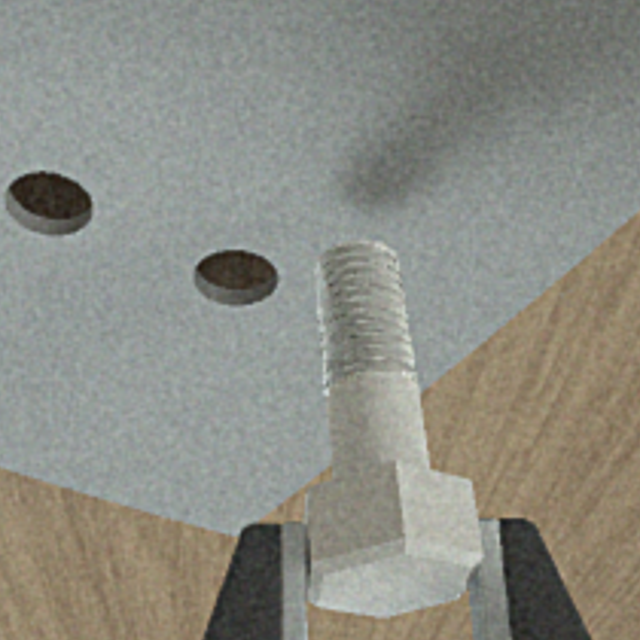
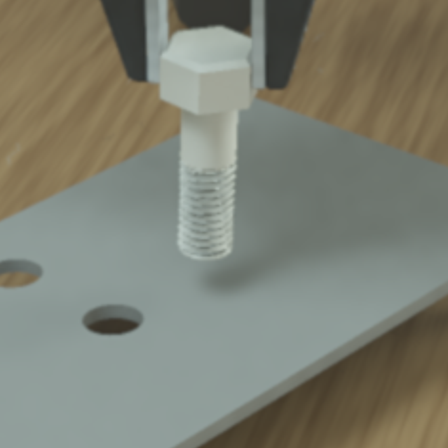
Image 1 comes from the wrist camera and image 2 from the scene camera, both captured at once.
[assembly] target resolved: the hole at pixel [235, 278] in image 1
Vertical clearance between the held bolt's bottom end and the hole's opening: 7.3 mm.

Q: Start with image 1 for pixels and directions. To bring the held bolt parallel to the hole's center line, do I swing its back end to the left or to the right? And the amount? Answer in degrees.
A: 2.6 deg left
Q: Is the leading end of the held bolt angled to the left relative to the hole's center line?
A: yes
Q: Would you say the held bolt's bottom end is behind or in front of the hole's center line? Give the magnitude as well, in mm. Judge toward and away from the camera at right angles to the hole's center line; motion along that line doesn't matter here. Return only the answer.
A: 10 mm in front
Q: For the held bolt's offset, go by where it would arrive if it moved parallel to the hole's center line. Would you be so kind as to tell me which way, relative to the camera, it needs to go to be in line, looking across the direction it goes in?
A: Away from the camera
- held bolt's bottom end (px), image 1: [356, 265]
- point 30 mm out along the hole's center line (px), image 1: [225, 540]
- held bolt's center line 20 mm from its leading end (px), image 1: [379, 455]
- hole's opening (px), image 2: [112, 319]
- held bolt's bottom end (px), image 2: [205, 247]
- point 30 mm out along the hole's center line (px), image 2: [104, 128]
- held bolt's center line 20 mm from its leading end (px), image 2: [209, 122]
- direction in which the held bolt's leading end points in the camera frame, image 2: [0.01, 0.81, 0.58]
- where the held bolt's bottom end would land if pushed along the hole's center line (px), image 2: [206, 291]
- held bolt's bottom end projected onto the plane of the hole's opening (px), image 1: [352, 209]
